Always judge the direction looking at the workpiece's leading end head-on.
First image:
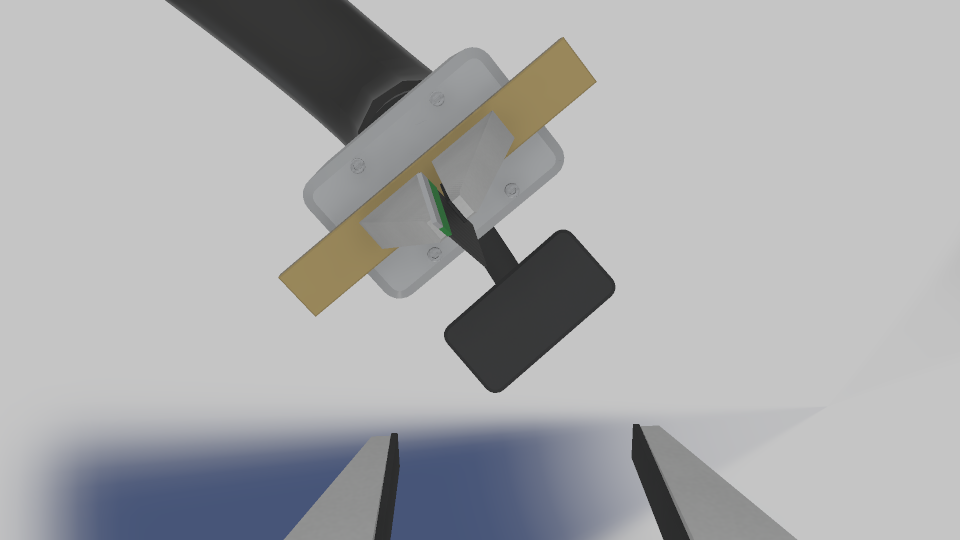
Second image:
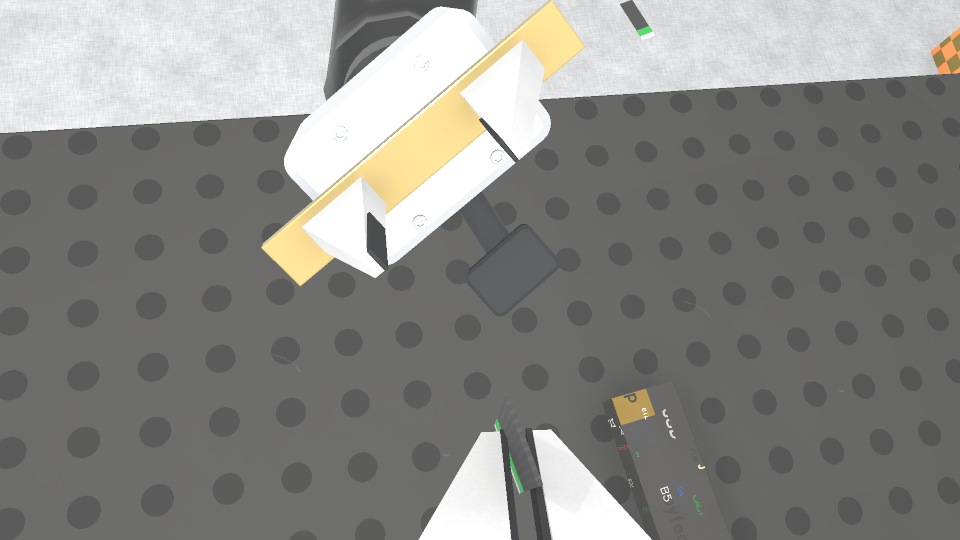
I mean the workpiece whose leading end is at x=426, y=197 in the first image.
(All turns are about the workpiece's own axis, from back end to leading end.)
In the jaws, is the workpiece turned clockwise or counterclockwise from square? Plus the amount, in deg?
clockwise, 18 degrees

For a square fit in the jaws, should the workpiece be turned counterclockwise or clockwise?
counterclockwise
